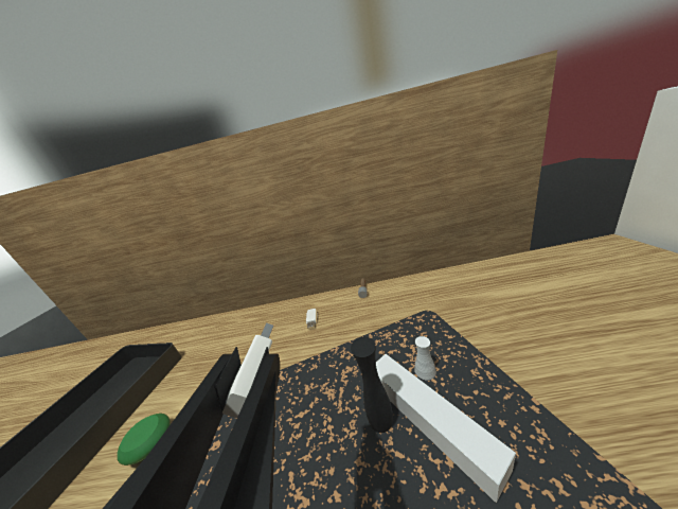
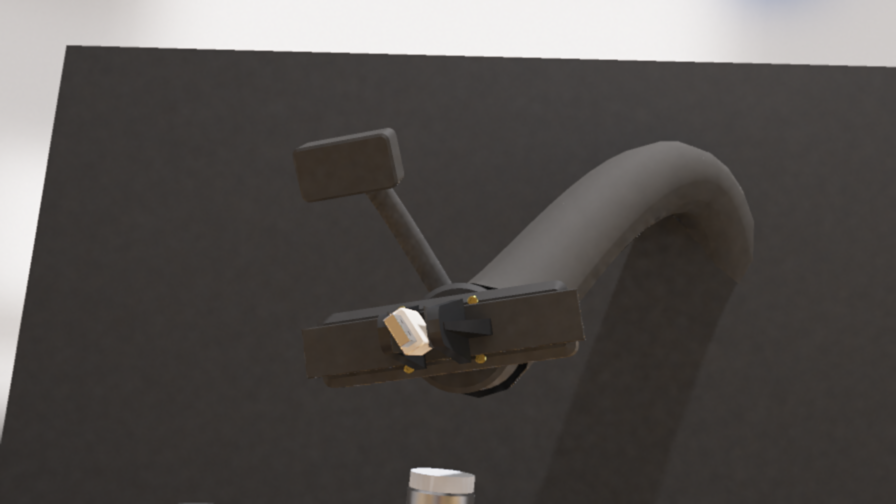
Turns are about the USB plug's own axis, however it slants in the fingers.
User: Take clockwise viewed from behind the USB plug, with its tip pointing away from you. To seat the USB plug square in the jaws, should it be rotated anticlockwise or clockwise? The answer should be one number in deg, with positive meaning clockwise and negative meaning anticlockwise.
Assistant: -26
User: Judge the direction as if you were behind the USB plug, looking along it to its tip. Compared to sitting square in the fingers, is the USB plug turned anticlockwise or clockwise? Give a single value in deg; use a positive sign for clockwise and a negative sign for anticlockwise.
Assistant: 26
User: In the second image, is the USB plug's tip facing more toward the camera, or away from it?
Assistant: Toward
